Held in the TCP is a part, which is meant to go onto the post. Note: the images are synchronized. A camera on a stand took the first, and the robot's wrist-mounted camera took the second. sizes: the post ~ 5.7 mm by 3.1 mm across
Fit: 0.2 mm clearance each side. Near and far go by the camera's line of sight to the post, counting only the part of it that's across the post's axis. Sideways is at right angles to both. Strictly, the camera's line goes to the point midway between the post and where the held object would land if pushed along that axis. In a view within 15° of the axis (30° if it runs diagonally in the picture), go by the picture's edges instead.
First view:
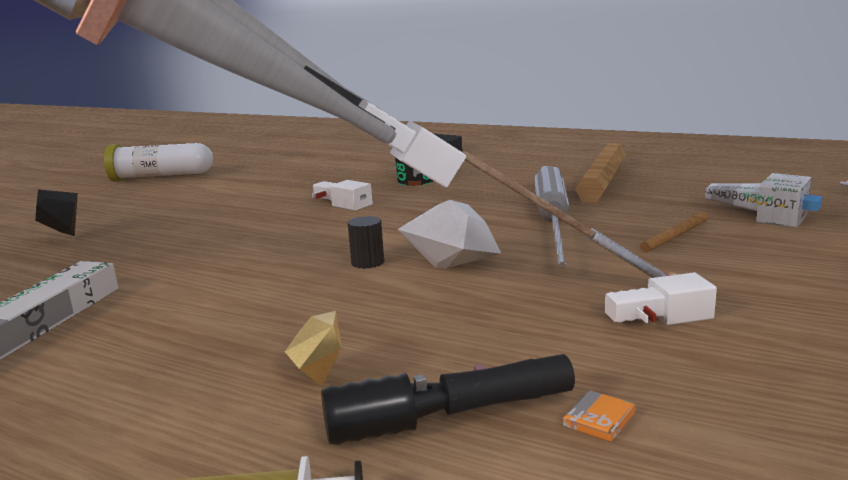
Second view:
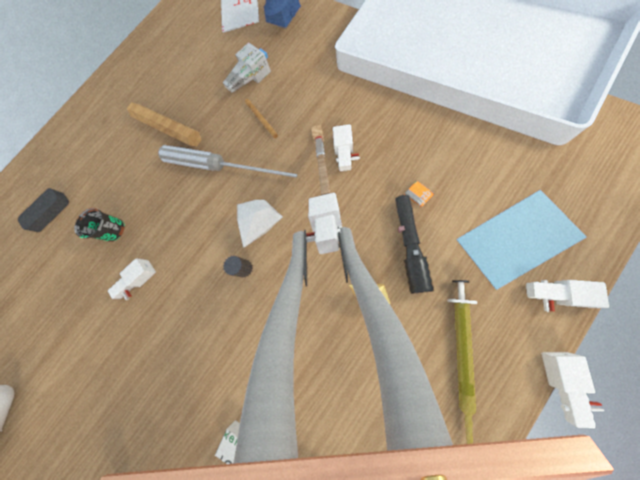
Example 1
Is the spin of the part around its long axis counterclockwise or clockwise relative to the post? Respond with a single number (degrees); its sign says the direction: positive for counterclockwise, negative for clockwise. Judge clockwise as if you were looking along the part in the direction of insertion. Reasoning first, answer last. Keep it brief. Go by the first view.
Across its leading end, its midline runs from [439, 183] to [459, 151]
Matched to the post, that would run from [439, 183] to [459, 151]
So it's rolled about 0°
Final answer: 0
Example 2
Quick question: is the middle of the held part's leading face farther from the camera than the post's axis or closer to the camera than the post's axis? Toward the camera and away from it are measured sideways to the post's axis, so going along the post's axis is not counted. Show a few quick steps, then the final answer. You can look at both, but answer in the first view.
The first view: leading end at [449, 167], post at [463, 154]
The second view: leading end at [324, 205], post at [325, 194]
Let g be the gap along the axis, d the offset away from the first view's camera, and s the offset downward in the first view
s ≈ 6.9 mm
In the first view it looks 1.9 mm out along the axis: 0.91 g + 0.41 d - 0.01 s = 1.9
In the second view it looks -1.8 mm across the axis (right is positive): -1.0 d + 0.09 s = -1.8
Solving: g = 1.1 mm, d = 2.4 mm
Final answer: Farther
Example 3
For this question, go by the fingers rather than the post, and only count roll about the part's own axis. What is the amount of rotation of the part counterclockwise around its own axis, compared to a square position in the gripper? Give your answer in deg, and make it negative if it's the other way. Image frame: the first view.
9
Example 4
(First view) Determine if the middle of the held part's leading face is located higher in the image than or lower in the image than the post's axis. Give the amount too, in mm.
6.9 mm lower
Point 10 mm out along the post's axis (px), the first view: [442, 141]
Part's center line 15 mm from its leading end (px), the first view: [417, 147]
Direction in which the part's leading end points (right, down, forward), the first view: [0.80, 0.45, 0.41]
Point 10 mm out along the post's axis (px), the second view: [326, 202]
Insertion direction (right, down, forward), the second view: [-0.04, -0.63, 0.78]
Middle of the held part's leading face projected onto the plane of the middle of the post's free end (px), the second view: [324, 204]
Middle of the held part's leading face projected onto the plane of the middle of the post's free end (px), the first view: [451, 168]
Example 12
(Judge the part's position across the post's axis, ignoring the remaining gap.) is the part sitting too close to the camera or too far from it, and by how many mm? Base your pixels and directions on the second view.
too far from the camera, 7.1 mm
